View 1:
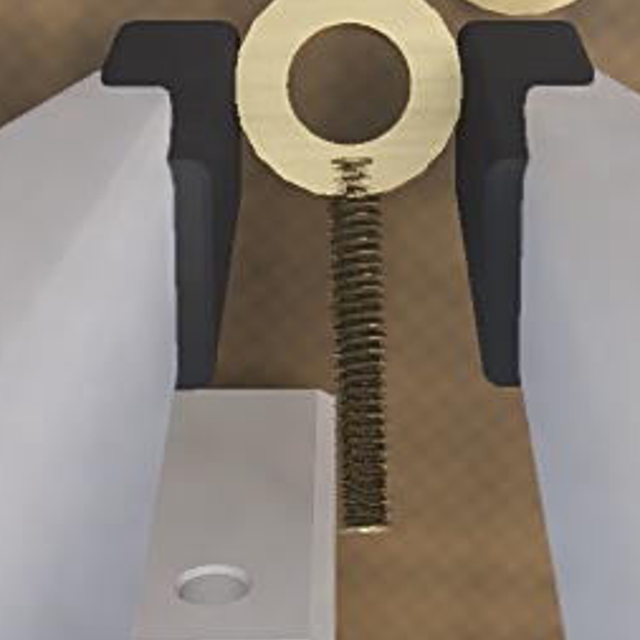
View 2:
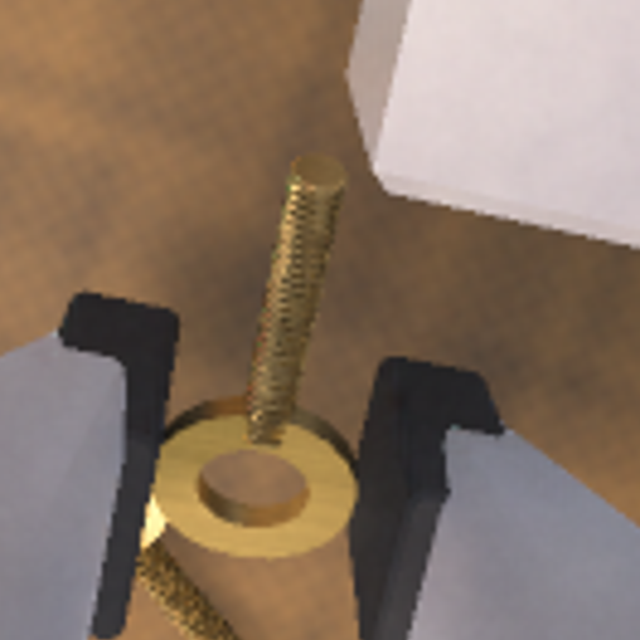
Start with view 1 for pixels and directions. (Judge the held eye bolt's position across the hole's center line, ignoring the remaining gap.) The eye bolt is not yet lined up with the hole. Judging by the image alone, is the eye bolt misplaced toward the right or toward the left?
Toward the right

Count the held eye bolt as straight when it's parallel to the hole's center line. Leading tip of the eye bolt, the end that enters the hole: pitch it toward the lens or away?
Away

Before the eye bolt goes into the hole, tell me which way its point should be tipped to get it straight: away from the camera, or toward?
Away

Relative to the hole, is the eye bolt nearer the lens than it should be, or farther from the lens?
Farther

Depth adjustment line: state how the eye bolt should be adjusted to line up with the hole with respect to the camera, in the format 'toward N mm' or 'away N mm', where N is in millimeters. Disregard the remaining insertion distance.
toward 3.6 mm
